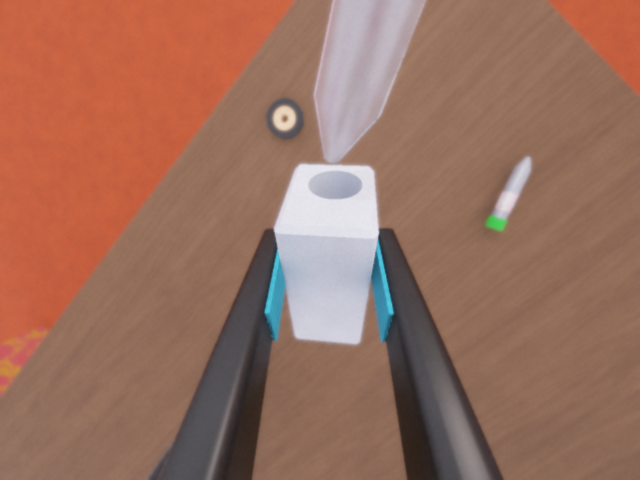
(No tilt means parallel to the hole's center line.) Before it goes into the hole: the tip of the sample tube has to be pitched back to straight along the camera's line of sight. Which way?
Toward the lens
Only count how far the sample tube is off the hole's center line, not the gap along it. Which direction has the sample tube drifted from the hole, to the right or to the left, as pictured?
It has drifted to the left.
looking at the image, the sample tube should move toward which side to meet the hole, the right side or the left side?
the right side
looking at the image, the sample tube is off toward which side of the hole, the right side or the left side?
the left side
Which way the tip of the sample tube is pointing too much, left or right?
It points too much to the left.
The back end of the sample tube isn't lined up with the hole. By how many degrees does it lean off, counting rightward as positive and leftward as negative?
+15°
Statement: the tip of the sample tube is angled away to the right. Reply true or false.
false
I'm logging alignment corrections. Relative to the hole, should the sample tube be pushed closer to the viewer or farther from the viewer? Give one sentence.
It should be pushed farther from the viewer.
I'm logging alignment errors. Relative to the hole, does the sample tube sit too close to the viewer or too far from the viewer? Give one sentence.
It sits too close to the viewer.
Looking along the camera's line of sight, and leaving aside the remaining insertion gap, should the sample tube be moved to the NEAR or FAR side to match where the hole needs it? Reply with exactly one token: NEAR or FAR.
FAR
